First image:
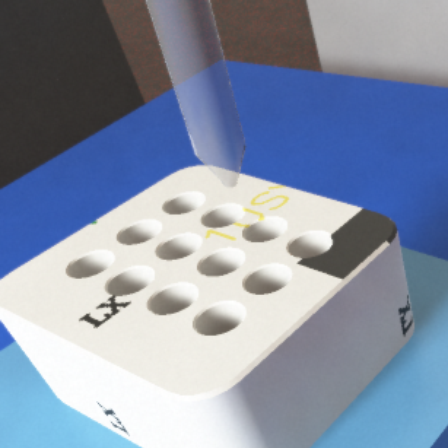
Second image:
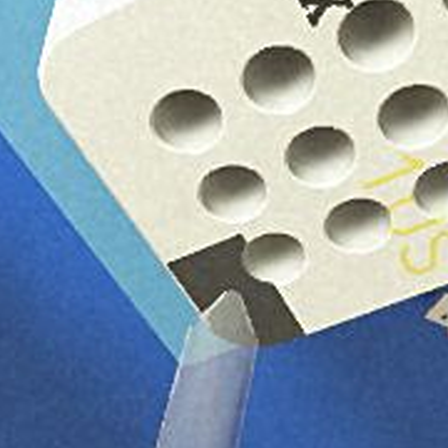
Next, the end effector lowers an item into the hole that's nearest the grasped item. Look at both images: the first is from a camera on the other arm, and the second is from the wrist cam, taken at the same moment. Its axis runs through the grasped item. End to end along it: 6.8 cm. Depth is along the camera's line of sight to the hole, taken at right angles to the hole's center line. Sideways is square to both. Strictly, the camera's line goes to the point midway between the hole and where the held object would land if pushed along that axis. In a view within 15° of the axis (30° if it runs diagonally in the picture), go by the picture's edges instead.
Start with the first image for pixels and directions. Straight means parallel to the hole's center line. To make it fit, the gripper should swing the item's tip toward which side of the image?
Right
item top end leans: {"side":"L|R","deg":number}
{"side":"R","deg":3}
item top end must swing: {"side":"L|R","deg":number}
{"side":"L","deg":3}
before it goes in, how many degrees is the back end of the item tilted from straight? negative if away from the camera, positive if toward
+9°
